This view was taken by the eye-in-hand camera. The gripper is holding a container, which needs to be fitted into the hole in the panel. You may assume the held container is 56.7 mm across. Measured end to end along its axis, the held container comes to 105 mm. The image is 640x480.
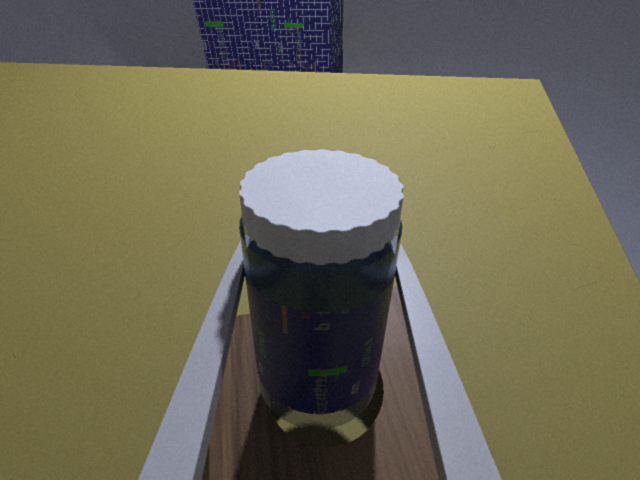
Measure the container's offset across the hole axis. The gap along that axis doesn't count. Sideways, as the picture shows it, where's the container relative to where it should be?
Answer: Too far left

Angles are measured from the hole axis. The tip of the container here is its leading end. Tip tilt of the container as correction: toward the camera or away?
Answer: As correction, the tip should be tilted 7° away from the camera.

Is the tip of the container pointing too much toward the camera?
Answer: Yes

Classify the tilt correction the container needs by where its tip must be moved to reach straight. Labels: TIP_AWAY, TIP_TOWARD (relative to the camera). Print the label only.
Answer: TIP_AWAY

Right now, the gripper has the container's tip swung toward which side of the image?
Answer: Left

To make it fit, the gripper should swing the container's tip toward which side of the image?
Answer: Right
